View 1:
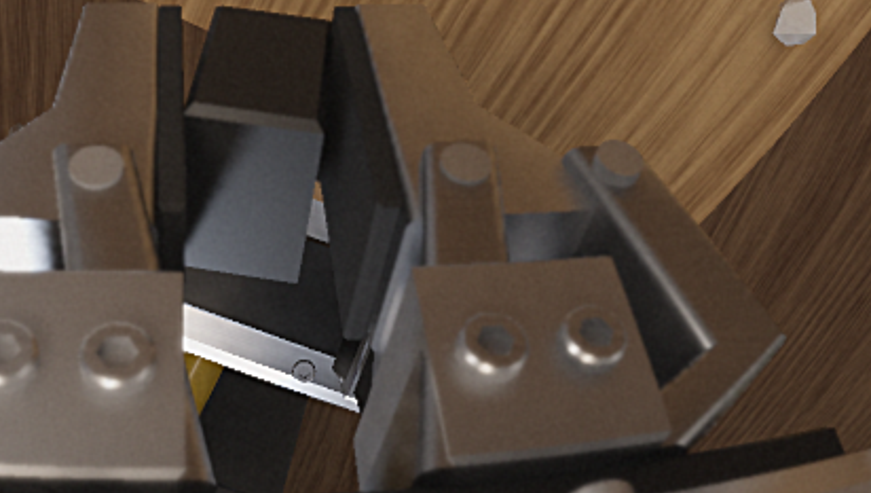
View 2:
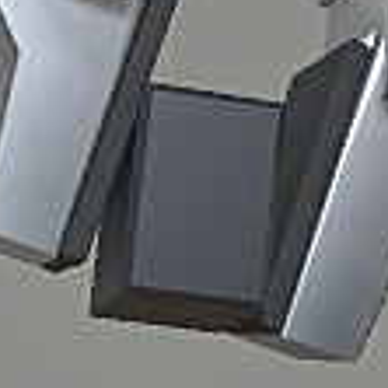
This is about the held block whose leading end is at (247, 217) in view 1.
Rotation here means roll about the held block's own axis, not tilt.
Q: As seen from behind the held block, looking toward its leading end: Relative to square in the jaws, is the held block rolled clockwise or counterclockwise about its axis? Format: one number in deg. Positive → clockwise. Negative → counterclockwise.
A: +12
